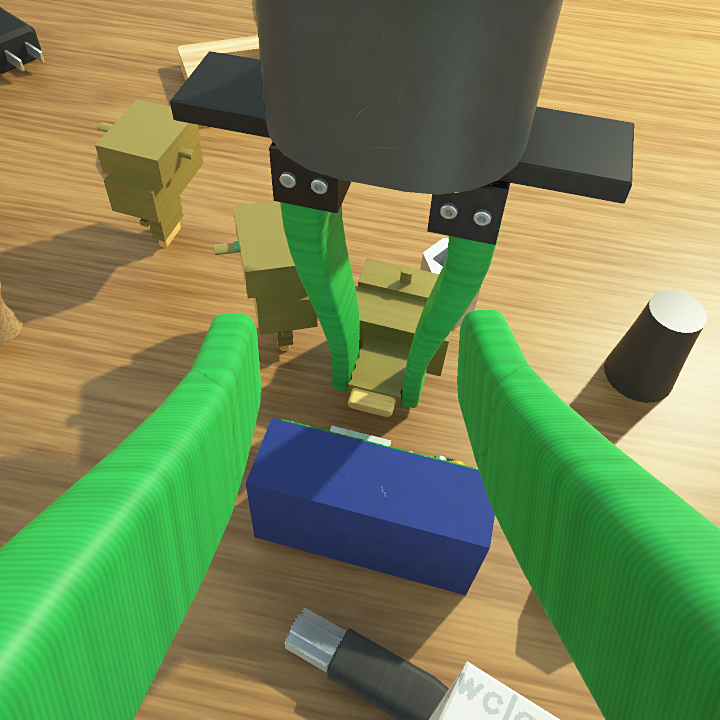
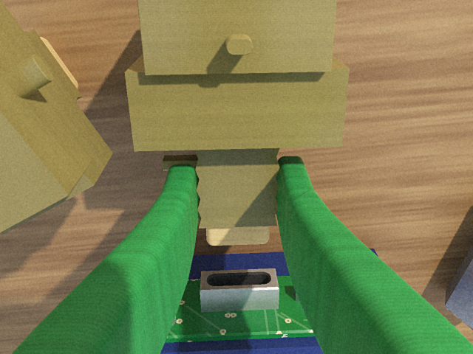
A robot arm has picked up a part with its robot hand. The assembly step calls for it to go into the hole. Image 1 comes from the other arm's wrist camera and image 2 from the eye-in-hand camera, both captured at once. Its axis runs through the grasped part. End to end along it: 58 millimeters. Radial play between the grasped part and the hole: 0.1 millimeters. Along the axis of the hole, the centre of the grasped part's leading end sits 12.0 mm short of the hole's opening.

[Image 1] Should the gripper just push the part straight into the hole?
Yes. It's lined up and straight, so guide it straight in.
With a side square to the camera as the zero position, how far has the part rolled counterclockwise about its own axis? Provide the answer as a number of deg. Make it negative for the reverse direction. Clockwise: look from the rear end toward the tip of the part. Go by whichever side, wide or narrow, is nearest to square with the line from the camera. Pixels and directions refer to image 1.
-5.8
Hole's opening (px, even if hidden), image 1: (360, 438)
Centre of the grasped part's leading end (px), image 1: (369, 409)
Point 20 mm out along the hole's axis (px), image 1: (375, 391)
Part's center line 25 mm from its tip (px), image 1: (386, 354)
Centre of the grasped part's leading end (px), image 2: (237, 240)
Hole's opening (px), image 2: (238, 278)
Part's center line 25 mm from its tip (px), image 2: (236, 148)
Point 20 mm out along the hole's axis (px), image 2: (237, 213)
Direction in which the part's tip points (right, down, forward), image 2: [0.01, 0.90, 0.43]
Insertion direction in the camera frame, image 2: [0.02, 0.90, 0.43]
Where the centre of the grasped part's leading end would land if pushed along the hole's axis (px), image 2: (238, 278)
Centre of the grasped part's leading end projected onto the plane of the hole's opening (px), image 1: (360, 438)
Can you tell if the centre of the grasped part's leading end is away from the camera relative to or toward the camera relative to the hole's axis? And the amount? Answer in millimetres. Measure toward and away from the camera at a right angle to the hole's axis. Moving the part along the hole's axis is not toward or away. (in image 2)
0 mm
